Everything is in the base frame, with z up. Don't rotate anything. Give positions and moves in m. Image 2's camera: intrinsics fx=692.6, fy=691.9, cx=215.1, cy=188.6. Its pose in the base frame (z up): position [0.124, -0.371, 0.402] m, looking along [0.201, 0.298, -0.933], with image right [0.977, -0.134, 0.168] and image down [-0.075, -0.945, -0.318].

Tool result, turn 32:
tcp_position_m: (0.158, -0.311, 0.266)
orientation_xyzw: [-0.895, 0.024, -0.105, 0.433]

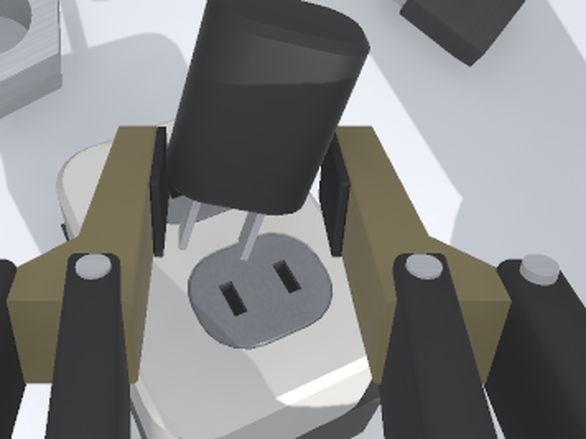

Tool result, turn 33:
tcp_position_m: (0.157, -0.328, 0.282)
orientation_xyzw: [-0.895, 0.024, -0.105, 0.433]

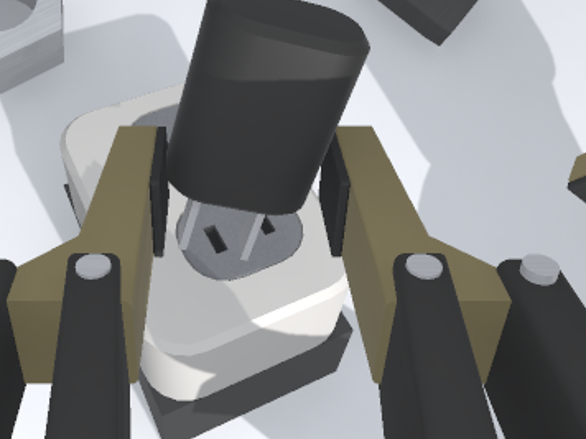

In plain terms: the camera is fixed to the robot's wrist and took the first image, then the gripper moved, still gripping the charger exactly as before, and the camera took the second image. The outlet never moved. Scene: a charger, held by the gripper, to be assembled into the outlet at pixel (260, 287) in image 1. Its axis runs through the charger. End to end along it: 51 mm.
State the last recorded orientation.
[-0.895, 0.024, -0.105, 0.433]
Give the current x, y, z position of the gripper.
(0.157, -0.328, 0.282)
